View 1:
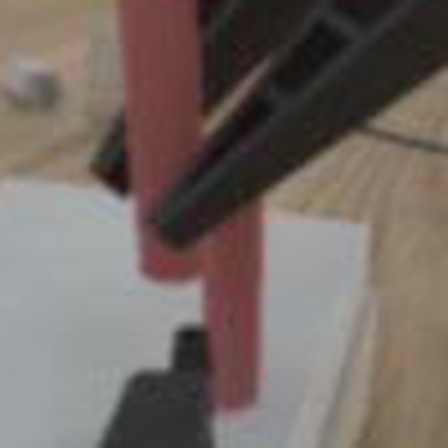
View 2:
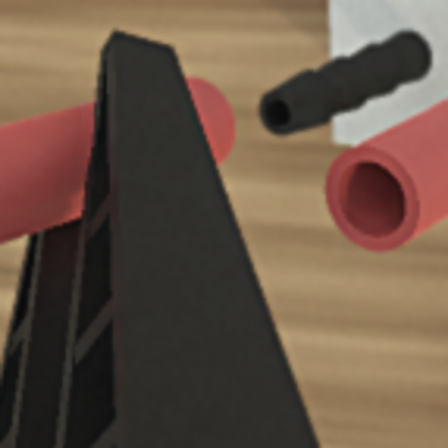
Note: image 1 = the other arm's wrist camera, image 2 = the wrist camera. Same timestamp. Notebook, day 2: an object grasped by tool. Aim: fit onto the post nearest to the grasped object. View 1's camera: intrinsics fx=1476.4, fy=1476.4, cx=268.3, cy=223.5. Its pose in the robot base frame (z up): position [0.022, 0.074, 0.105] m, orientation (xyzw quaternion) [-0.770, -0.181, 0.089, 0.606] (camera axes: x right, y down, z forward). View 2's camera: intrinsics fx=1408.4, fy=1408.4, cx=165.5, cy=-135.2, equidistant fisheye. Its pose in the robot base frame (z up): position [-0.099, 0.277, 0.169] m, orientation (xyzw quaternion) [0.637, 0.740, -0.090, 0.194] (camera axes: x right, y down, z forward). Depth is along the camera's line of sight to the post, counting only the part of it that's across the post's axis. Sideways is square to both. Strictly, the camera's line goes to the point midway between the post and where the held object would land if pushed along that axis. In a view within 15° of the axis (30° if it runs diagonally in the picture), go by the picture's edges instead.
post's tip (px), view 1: (191, 333)
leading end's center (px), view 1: (175, 269)
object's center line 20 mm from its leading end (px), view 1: (164, 119)
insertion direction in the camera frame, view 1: [-0.02, 0.86, 0.51]
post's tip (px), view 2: (277, 113)
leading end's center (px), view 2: (196, 123)
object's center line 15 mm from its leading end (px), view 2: (97, 154)
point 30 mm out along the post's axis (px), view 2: (67, 201)
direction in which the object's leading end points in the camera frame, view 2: [0.58, -0.03, 0.81]
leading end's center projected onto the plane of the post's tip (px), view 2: (263, 96)
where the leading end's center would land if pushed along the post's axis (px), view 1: (176, 339)
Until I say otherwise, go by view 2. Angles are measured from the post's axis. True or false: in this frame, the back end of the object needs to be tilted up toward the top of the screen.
False
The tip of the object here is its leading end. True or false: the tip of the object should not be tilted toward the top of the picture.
False
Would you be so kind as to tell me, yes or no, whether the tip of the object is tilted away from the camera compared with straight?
Yes
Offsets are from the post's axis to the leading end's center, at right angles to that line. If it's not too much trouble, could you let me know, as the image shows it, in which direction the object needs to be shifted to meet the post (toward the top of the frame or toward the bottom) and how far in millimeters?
Toward the bottom of the frame, 2.1 mm
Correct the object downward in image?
Yes
